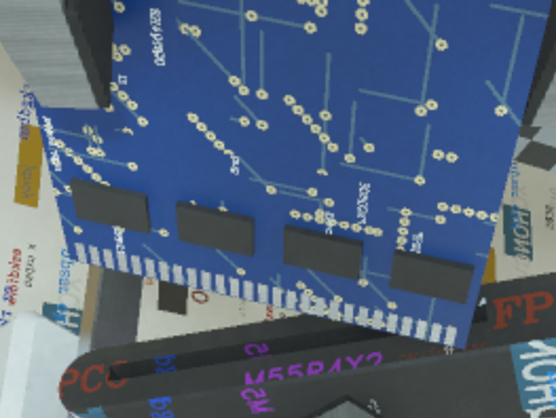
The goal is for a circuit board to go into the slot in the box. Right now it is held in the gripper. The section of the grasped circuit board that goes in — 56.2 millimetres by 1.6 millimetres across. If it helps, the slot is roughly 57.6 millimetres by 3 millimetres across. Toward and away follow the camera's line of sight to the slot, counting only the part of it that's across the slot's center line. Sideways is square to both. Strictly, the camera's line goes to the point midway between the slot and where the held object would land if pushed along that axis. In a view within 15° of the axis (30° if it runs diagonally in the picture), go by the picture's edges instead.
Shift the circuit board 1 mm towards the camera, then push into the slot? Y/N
No. That move goes the wrong way. Swing the circuit board's rear end 16.7° left and 6.6° away from the camera, pivoting on its leading end. Turn it 12.9° counterclockwise, as seen from its rear end. Move the circuit board 1 mm away from the camera. Then push it straight in.

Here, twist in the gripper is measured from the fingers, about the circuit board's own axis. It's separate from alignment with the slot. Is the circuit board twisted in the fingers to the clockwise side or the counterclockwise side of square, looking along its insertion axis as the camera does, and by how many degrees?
the clockwise side, 12.9 degrees

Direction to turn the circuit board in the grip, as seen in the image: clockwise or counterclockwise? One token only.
counterclockwise
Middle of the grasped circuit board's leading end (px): (265,300)
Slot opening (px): (288,344)
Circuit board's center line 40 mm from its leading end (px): (263,45)
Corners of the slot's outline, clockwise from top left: (109,365), (486,303), (487,321), (107,381)
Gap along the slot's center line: 11 mm
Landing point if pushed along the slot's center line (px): (288,347)
